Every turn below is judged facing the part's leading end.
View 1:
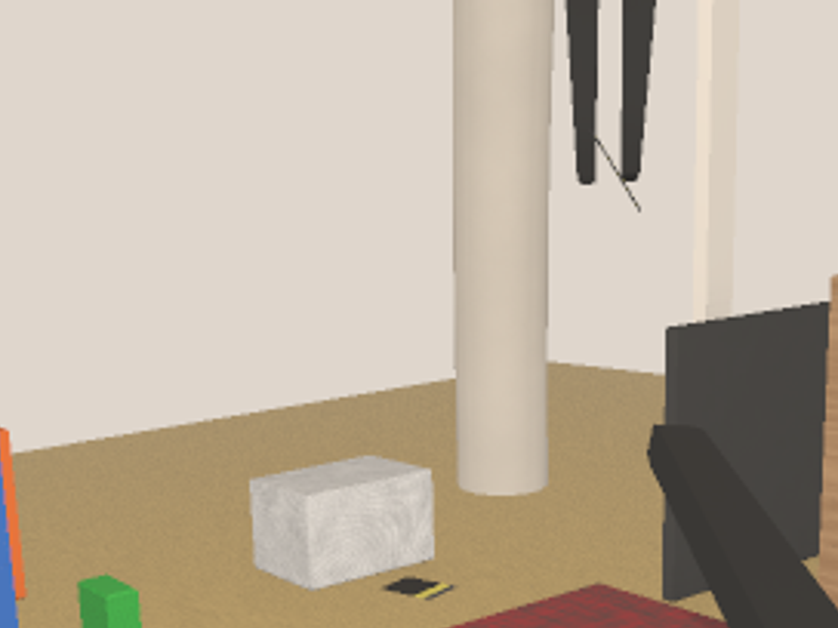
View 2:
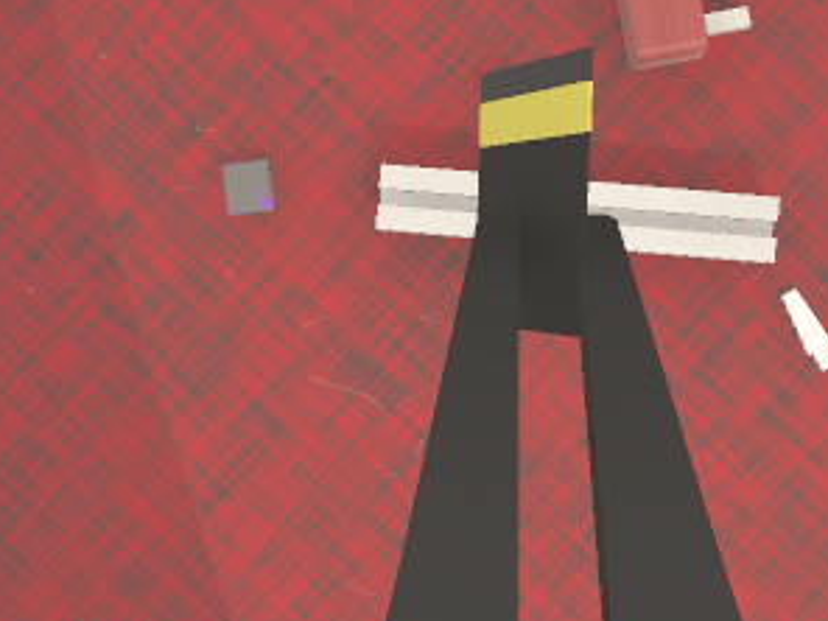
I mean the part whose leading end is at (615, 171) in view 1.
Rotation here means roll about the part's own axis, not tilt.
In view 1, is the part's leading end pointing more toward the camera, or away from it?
toward

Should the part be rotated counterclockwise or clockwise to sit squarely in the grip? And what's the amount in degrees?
clockwise, 30 degrees

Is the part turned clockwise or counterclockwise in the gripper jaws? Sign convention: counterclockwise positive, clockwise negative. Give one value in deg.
30
